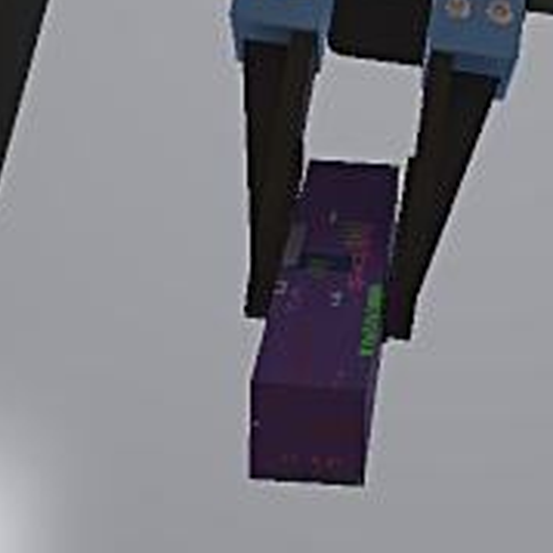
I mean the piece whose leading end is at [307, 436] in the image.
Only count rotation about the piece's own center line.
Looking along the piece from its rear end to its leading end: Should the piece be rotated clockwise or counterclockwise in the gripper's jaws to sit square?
Counterclockwise
